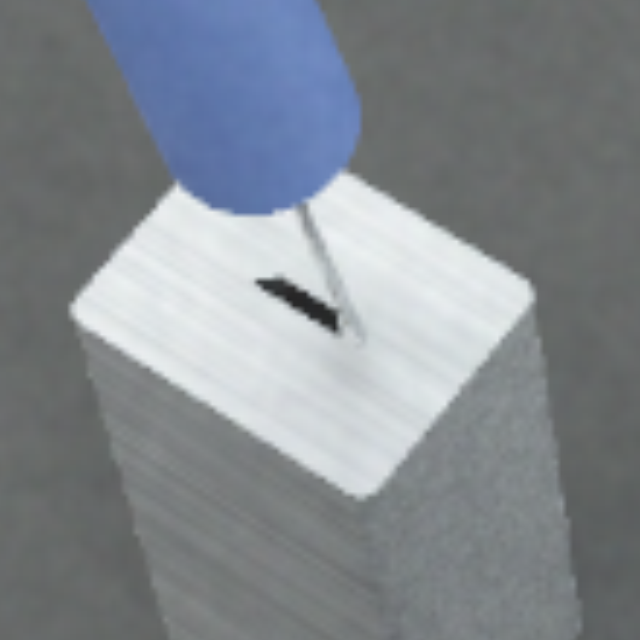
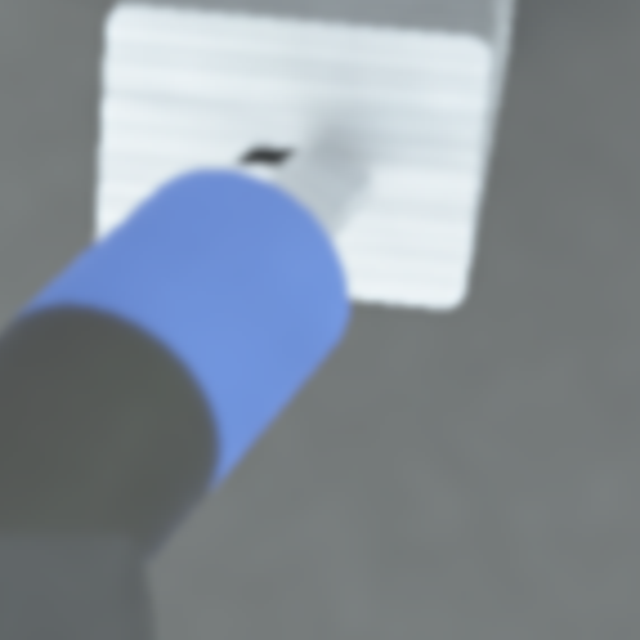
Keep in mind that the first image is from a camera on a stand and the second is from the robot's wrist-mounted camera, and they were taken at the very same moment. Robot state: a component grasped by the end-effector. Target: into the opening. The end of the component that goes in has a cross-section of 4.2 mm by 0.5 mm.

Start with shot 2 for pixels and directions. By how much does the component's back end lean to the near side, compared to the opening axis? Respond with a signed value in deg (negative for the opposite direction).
-3
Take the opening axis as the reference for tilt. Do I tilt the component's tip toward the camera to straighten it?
No.
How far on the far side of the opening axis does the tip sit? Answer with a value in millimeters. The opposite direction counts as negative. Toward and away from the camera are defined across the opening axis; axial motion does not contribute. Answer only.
-0.9
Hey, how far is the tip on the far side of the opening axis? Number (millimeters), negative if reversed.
-0.9
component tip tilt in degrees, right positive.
12
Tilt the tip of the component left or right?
Left
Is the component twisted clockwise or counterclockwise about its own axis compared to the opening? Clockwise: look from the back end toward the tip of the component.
clockwise
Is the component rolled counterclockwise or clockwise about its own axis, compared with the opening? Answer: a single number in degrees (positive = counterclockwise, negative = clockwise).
-28
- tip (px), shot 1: (351, 319)
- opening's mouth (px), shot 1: (302, 301)
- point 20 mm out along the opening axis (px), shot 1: (250, 66)
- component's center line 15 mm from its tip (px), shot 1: (257, 118)
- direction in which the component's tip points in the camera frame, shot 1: [0.24, 0.66, 0.71]
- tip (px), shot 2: (344, 162)
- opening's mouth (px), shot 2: (287, 158)
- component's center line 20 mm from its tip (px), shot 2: (194, 318)
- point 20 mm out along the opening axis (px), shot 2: (231, 325)
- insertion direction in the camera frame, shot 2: [0.21, -0.48, 0.85]
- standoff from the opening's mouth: 0.5 mm
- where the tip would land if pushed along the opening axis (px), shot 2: (345, 158)
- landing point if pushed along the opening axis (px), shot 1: (352, 325)
